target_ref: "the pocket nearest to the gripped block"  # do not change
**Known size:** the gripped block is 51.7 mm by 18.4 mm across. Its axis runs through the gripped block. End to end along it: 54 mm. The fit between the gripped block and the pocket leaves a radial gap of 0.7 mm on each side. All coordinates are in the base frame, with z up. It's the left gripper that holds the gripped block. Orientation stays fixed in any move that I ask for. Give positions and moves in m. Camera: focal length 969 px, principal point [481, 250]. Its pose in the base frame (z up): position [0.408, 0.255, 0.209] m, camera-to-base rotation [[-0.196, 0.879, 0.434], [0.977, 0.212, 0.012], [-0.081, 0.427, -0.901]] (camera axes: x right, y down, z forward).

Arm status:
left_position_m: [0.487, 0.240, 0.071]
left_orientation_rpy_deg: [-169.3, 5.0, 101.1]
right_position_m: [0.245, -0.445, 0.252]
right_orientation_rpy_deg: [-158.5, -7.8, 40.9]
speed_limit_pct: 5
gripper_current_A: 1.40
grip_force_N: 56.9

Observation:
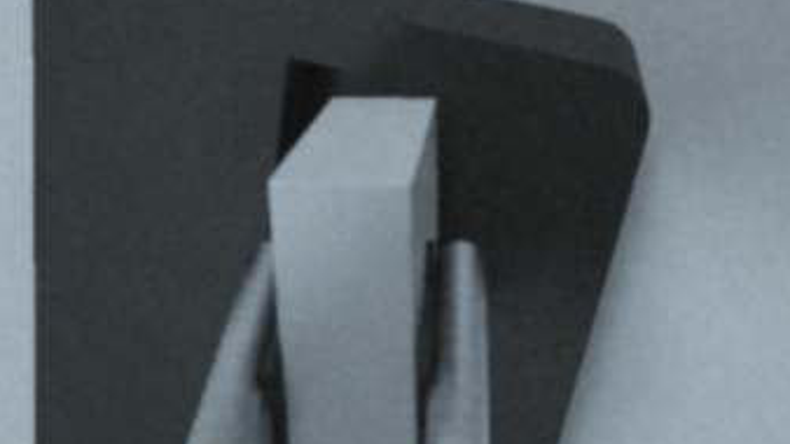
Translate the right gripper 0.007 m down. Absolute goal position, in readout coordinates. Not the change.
[0.245, -0.445, 0.245]
